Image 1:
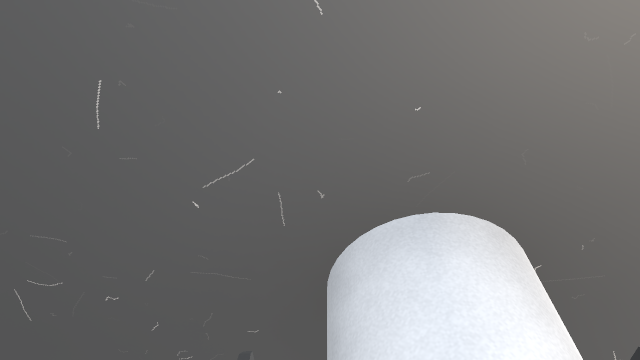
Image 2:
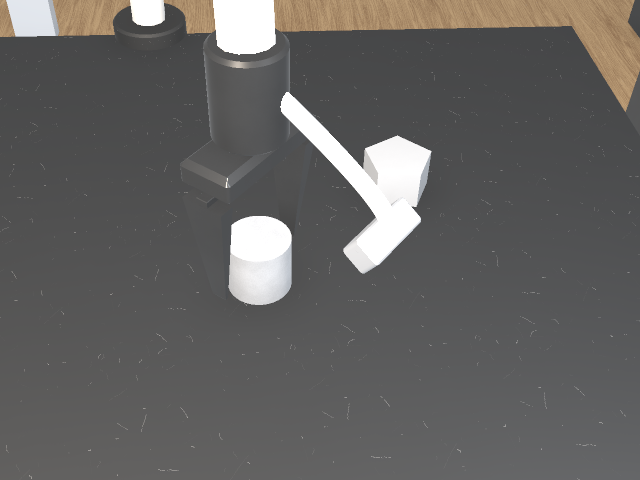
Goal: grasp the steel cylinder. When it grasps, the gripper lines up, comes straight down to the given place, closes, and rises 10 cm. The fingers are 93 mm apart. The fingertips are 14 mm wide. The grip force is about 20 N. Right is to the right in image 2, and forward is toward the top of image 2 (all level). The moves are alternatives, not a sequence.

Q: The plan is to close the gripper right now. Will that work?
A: Yes.

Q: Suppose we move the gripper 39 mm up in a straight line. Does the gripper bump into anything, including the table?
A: No

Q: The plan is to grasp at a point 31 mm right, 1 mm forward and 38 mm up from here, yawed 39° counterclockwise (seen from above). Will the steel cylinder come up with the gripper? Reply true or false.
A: false
